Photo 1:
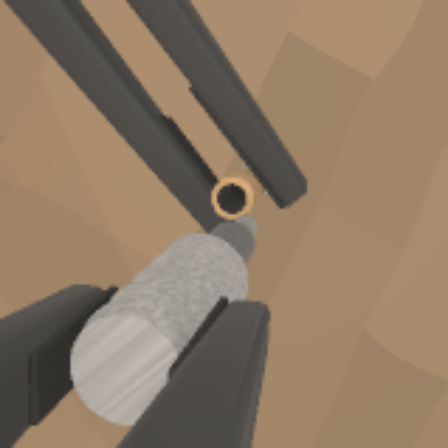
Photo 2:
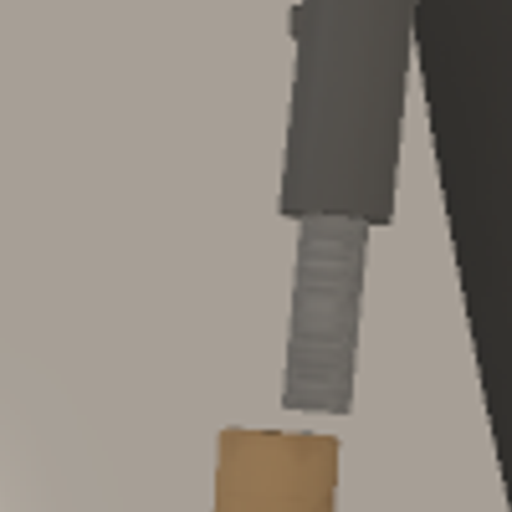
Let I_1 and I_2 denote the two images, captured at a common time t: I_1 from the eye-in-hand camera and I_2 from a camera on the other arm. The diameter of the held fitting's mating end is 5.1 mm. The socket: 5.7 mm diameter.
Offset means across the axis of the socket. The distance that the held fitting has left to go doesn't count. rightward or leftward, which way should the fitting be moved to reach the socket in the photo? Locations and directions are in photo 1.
leftward
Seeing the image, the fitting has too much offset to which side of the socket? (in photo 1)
The right
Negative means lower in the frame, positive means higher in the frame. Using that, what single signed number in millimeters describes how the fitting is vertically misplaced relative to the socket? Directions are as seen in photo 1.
-5.5 mm
